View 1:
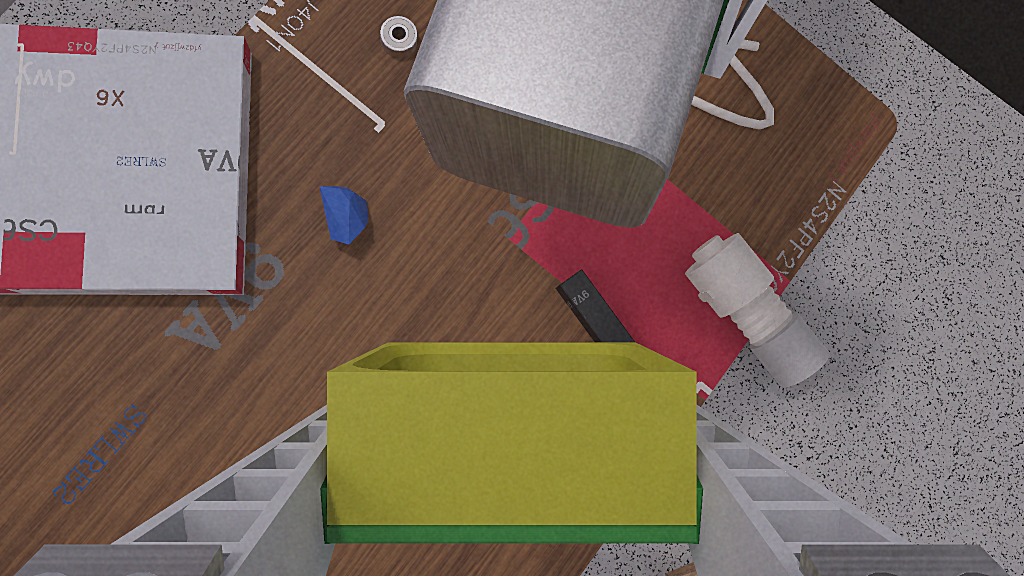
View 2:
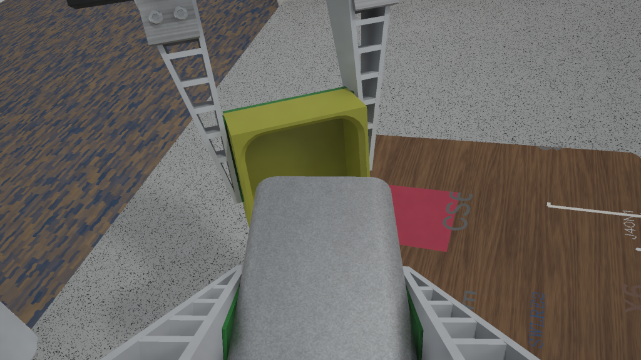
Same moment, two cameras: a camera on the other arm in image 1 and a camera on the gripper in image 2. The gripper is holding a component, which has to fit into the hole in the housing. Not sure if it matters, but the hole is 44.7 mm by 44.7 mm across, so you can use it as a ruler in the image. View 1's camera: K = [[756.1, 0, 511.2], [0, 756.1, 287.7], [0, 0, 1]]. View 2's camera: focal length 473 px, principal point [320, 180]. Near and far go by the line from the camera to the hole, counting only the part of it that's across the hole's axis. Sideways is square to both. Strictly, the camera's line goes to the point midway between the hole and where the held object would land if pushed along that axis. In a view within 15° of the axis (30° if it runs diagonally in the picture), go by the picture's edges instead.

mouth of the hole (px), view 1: [511, 354]
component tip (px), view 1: [534, 167]
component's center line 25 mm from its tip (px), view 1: [579, 36]
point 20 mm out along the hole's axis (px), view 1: [511, 238]
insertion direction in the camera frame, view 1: [0.00, 1.00, 0.01]
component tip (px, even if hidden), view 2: [323, 223]
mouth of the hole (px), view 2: [308, 180]
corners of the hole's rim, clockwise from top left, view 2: [241, 142], [359, 116], [364, 212], [261, 239]
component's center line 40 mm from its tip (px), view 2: [322, 332]
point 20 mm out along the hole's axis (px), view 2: [324, 207]
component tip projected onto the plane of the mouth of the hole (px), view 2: [298, 177]
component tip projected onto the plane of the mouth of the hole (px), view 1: [534, 355]

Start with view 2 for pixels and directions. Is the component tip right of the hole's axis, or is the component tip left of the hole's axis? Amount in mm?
left, 3.0 mm

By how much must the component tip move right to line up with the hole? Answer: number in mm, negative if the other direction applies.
3.0

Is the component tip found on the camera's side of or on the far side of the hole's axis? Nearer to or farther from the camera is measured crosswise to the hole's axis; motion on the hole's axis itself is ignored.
camera's side

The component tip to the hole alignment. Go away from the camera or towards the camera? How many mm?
away, 3.2 mm

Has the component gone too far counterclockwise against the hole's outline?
No

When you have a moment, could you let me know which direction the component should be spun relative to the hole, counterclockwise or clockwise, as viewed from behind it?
Counterclockwise

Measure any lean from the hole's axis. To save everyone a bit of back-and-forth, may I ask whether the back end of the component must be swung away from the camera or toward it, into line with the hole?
Toward

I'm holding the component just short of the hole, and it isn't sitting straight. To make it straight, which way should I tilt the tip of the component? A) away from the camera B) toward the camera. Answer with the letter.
A
